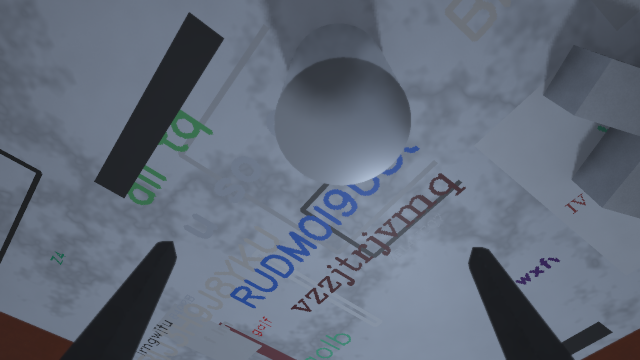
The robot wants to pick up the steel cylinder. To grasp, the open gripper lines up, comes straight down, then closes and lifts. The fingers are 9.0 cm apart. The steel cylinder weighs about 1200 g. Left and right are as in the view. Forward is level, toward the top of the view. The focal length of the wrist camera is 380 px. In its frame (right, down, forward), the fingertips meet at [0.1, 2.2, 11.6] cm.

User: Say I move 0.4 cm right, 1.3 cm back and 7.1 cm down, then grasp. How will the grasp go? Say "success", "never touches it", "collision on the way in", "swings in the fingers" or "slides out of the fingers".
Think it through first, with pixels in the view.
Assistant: Open fingertips: [238, 172] and [425, 176]
Their height above the table: 4.6 cm
Way in: clear.
Between the pads: nothing. They close 0.7 cm to the side of it.
Answer: never touches it
